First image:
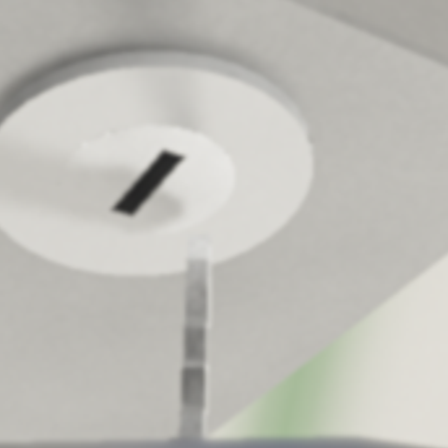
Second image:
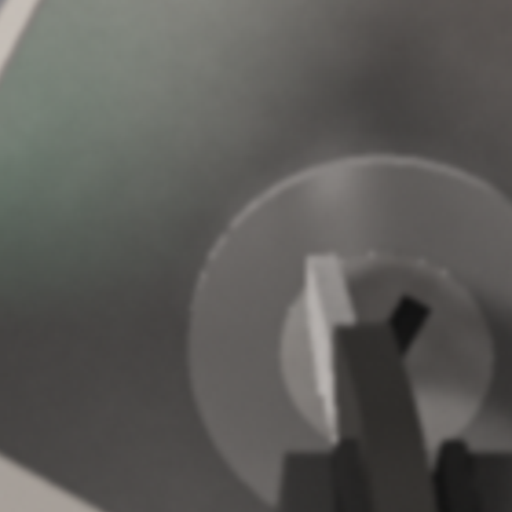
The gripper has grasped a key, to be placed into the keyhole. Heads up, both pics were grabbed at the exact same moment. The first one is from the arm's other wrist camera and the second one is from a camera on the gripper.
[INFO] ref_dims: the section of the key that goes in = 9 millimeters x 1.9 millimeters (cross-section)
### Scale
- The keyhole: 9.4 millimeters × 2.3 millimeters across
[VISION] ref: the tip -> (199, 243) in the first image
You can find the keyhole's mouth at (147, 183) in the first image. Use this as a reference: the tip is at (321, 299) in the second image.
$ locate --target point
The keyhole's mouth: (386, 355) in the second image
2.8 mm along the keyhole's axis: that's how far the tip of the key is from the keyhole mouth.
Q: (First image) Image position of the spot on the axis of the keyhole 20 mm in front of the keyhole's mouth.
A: (161, 391)

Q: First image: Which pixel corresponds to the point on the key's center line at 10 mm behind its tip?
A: (196, 338)

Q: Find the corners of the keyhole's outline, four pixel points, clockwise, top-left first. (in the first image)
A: (163, 147), (187, 155), (132, 216), (109, 209)

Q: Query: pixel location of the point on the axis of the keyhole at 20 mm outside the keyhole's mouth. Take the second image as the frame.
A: (395, 484)

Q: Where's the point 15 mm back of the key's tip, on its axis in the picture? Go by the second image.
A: (346, 398)

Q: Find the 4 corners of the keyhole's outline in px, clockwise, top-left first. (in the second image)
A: (403, 292), (432, 308), (368, 418), (340, 402)

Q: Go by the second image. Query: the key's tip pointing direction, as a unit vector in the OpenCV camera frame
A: [0.00, -0.16, 0.99]

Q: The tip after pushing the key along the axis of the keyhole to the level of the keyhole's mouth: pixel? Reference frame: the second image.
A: (321, 285)

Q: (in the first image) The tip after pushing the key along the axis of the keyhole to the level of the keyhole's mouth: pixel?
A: (197, 217)

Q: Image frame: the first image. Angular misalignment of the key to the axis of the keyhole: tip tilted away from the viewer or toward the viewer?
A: away

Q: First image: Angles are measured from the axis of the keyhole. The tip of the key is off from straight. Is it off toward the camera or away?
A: away

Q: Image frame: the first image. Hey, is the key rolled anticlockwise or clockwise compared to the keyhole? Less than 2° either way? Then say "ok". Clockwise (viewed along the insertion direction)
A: anticlockwise

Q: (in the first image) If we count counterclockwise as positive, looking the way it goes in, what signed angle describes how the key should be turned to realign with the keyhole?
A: -32°

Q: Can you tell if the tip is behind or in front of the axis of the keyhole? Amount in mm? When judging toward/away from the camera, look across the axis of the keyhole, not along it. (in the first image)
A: 5.4 mm behind

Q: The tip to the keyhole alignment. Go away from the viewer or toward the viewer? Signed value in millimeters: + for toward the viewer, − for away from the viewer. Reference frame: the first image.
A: +5.4

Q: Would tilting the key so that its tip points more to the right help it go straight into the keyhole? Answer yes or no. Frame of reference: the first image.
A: no

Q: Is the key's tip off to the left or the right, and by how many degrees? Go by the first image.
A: The right, 6°
